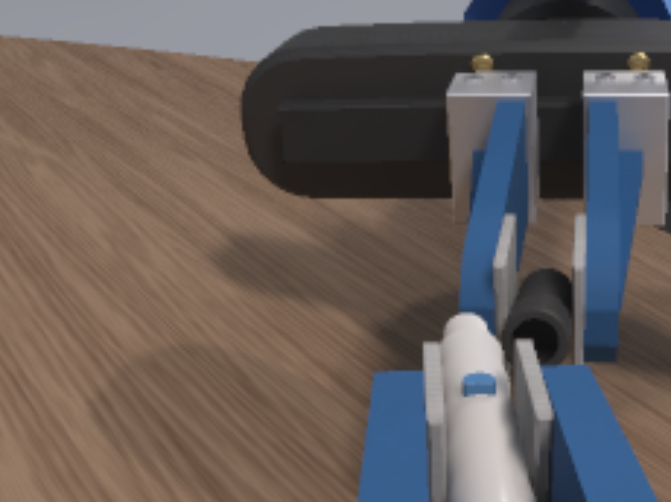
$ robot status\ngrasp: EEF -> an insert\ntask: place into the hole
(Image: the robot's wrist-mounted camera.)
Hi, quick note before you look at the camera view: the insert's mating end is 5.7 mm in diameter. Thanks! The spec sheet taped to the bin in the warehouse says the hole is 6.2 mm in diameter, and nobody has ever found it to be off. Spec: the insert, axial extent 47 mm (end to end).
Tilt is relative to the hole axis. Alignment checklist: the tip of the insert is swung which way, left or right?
left

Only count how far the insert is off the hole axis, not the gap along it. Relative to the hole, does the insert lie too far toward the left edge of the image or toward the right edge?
It lies too far toward the left edge.

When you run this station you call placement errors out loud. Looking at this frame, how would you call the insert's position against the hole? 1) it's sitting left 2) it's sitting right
1

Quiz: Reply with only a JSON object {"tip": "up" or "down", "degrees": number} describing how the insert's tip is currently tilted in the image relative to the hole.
{"tip": "up", "degrees": 8}

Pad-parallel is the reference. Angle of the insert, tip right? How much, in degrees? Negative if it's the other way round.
0

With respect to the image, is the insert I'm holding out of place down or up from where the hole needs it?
up

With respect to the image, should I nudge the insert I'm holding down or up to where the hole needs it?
down
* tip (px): (465, 333)
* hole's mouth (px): (535, 341)
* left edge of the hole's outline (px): (511, 340)
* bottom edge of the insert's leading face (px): (465, 353)
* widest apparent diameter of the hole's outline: 48 px
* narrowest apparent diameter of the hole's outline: 46 px
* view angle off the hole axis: 15°

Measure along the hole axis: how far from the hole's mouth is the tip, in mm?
Hard to tell from nearly end-on: roughly 0 to 5 mm. A side view would help.
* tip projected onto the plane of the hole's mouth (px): (468, 328)
